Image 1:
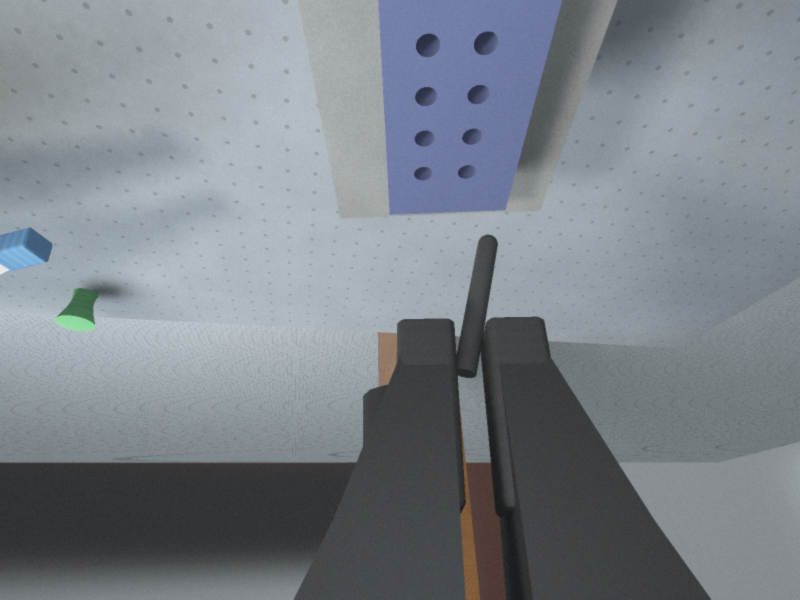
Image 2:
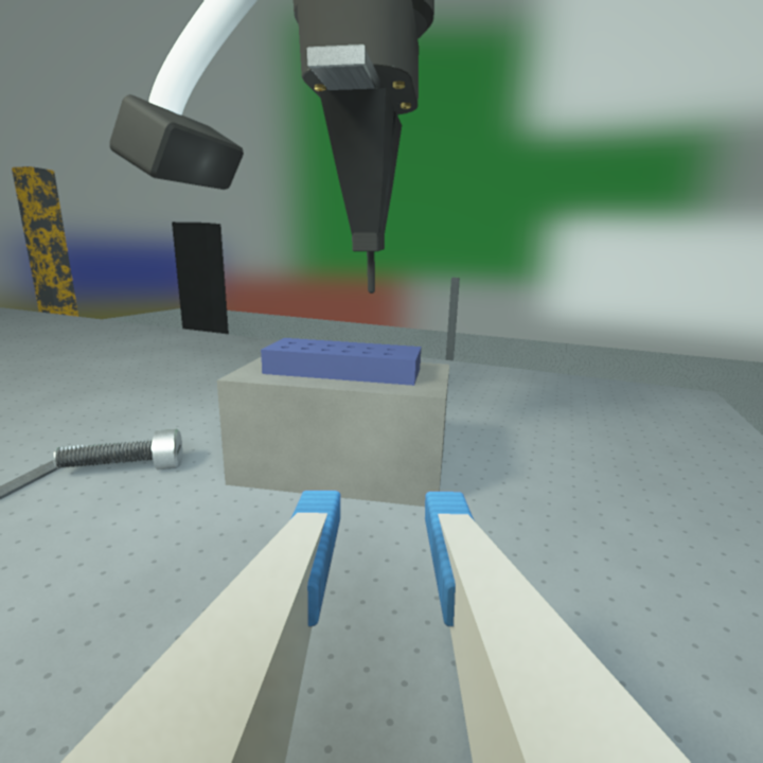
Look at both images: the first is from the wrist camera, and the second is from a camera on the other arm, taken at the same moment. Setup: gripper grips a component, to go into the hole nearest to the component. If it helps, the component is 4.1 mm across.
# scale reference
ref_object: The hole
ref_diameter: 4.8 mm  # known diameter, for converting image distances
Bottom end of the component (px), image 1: (489, 236)
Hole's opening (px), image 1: (472, 136)
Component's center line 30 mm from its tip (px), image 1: (465, 371)
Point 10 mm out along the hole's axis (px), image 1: (477, 167)
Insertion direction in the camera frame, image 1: [-0.04, -0.87, 0.50]
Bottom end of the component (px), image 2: (371, 293)
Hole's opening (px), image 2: (371, 348)
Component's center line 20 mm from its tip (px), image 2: (370, 256)
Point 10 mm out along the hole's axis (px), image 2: (371, 330)
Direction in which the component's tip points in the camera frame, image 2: [-0.01, 0.85, 0.53]
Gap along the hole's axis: 30.2 mm
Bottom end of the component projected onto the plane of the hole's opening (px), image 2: (370, 348)
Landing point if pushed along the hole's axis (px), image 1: (472, 135)
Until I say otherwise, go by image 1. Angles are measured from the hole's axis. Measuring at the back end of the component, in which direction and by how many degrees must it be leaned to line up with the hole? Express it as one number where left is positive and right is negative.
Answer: -15°
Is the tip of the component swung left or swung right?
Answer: It's swung right.
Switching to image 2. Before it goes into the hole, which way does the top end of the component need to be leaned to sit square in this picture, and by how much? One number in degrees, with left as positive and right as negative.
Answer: -2°
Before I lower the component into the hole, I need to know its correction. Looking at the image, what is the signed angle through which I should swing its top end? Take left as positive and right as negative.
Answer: -2°
